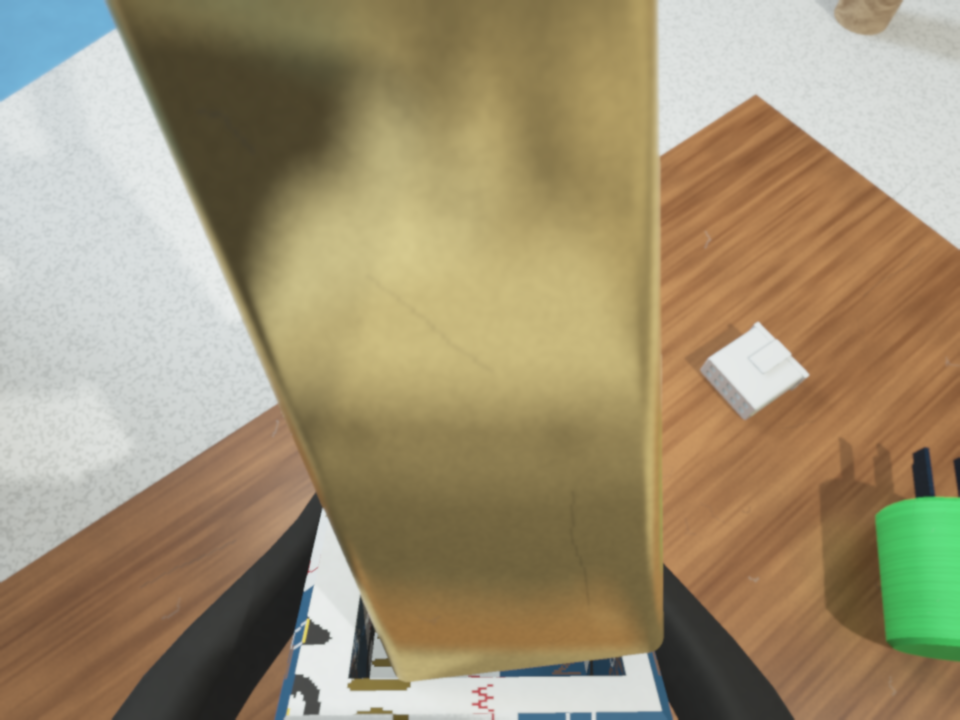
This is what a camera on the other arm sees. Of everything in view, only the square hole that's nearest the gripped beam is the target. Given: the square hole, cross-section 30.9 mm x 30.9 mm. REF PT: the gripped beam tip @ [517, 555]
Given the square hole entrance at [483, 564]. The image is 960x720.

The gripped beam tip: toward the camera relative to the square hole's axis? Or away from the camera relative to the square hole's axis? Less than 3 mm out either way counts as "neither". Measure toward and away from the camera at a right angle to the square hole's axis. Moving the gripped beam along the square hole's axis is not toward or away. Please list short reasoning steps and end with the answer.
Tip at [517, 555], square hole at [483, 564]
Gap along the axis ≈ 3.3 mm
Pushed straight in, it lands at [515, 572]
Its miss has a component of 4.9 px toward the camera
Scale that way ≈ 6.24 px/mm
Offset = 4.9 / 6.24 = 0.8 mm
Answer: neither
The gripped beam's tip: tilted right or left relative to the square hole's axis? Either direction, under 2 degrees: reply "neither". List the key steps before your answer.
Tip at [517, 555]
50 mm back along its center line: [439, 167]
If it were straight, that would be at [556, 155]
The difference has a component of 115.3 px left
At about 11.94 px/mm, that's 115.3 / 11.94 = 9.7 mm
Its tail end leans asin(9.7 / 50) = 11° that way, so its tip points right
Answer: Right
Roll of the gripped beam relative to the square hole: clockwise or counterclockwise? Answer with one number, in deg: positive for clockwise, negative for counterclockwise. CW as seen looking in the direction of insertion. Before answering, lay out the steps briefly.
Across its tip, its midline runs from [400, 570] to [636, 539]
Matched to the square hole, that would run from [400, 570] to [636, 539]
So it's rolled about 0°
Answer: 0
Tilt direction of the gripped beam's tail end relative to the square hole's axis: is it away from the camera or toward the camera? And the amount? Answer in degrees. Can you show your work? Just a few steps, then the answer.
If it were straight, the gripped beam would be seen about 41° from end-on
It's seen about 39° from end-on
Its tail end leans 41 - 39 = 2° toward the camera, so its tip points away from the camera
Answer: 2 degrees toward
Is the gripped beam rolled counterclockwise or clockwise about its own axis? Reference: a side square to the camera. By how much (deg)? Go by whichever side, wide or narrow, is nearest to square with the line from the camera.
5 degrees clockwise
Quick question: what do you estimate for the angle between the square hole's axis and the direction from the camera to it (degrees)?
40
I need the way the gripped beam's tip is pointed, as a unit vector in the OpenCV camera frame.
[0.16, 0.81, 0.57]
